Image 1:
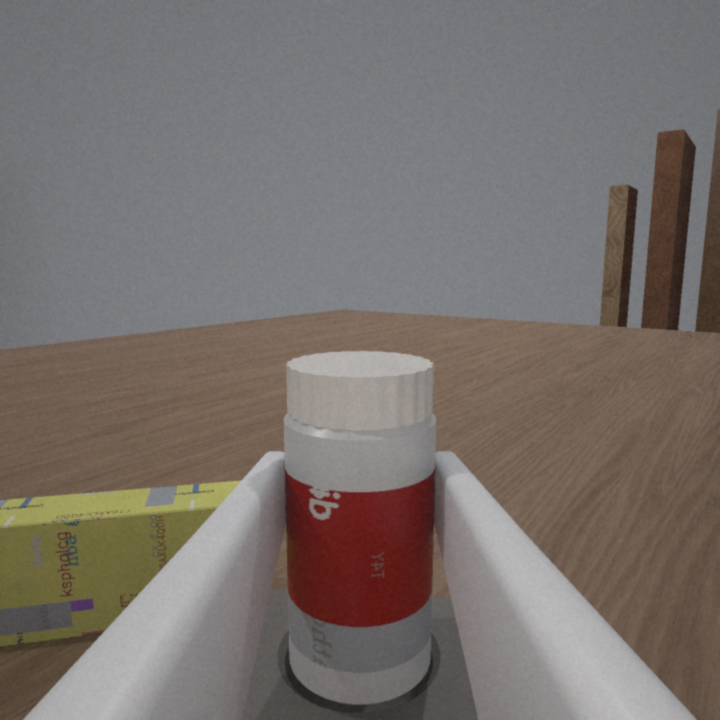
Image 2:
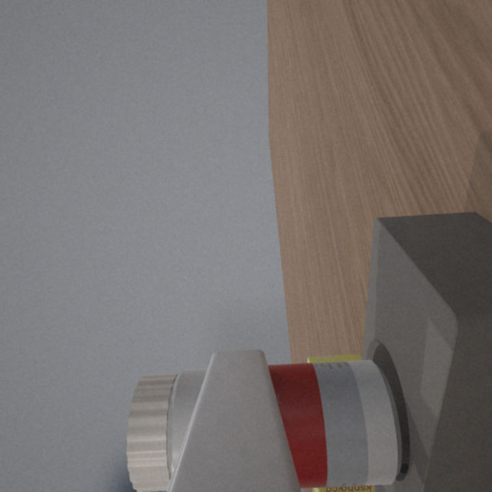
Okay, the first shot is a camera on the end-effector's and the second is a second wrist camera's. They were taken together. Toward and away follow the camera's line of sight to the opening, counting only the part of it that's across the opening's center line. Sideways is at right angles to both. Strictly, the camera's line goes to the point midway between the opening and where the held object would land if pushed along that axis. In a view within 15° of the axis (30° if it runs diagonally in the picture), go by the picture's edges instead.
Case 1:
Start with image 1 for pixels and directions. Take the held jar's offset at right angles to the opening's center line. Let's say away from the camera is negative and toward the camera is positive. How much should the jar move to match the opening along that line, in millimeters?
-6.0 mm
